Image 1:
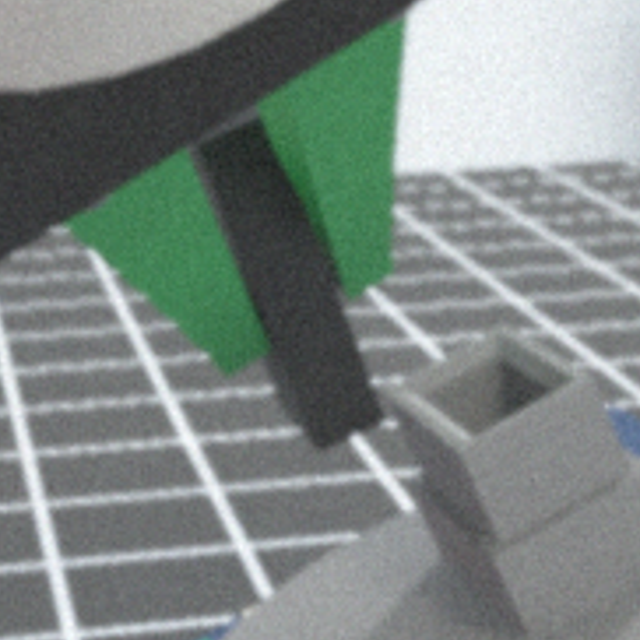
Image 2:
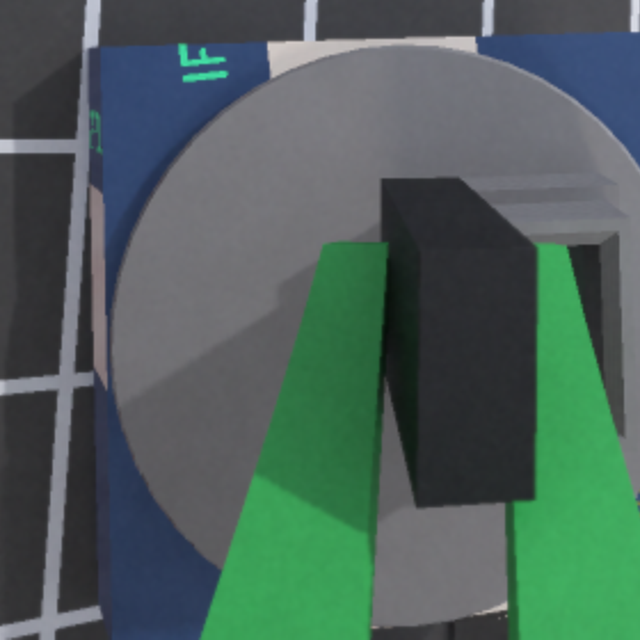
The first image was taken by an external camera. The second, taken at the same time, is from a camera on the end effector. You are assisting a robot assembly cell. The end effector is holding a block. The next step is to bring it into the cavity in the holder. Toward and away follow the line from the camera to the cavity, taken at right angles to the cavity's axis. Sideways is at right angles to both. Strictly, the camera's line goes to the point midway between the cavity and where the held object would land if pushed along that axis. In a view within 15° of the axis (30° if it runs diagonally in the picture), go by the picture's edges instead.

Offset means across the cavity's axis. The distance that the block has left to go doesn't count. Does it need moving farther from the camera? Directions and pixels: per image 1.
No.
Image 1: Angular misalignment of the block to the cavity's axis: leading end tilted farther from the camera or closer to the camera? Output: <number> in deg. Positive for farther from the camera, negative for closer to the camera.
-1
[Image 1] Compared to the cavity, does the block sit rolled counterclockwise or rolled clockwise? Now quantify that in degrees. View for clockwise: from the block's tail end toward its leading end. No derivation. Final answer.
2 degrees clockwise
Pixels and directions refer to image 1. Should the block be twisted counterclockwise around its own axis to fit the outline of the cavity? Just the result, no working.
yes
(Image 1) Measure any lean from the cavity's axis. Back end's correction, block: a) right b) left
b
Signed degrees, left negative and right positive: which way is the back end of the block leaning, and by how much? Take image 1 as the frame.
+4°
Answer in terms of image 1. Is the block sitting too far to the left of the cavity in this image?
Yes
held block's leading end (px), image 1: [332, 415]
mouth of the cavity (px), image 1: [482, 384]
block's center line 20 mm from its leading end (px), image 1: [278, 277]
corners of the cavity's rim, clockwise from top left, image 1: [414, 384], [490, 342], [556, 383], [474, 429]
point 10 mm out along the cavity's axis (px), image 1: [452, 316]
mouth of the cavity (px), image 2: [560, 338]
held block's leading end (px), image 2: [419, 260]
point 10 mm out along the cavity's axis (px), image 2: [576, 364]
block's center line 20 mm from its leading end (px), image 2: [441, 303]
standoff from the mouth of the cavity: 1.9 mm
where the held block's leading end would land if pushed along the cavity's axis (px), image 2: [418, 257]
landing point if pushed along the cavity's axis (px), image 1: [338, 427]
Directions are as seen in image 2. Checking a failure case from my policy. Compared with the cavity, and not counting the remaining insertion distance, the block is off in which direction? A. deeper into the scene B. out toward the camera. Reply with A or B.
B
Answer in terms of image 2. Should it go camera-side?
No.
